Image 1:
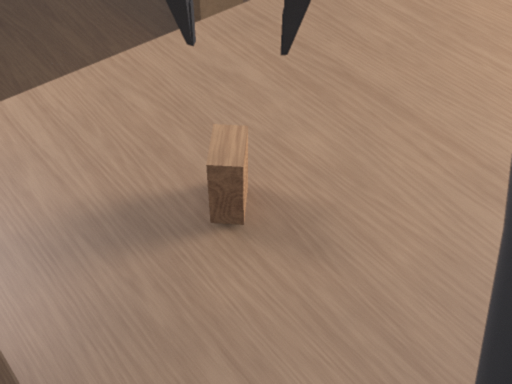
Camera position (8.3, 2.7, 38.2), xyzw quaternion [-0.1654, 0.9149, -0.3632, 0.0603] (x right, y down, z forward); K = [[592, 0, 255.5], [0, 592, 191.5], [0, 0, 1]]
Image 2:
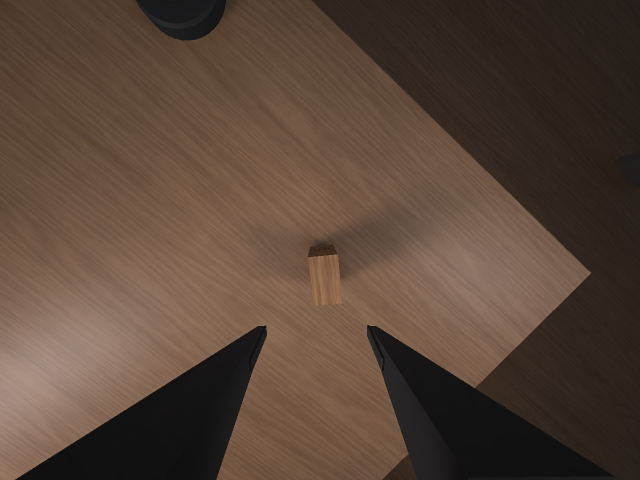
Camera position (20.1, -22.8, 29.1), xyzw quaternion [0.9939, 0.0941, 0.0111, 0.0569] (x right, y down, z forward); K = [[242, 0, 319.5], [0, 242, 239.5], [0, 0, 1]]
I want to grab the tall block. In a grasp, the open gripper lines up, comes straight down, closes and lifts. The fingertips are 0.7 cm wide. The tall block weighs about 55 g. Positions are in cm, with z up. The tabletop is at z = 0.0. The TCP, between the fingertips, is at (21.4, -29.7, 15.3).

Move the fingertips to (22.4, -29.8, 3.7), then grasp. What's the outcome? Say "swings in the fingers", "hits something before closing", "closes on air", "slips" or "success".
success

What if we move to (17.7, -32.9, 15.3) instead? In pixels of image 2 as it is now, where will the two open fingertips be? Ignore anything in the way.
(198, 368) and (297, 367)

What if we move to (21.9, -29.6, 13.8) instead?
(278, 318) and (369, 318)

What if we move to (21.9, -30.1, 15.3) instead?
(273, 337) and (373, 336)

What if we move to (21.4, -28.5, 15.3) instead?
(270, 311) and (371, 310)

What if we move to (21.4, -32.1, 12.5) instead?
(269, 342) and (352, 342)

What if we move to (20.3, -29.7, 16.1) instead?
(244, 333) and (350, 333)

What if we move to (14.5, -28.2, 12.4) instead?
(181, 273) and (267, 273)

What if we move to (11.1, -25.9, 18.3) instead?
(35, 242) and (172, 242)
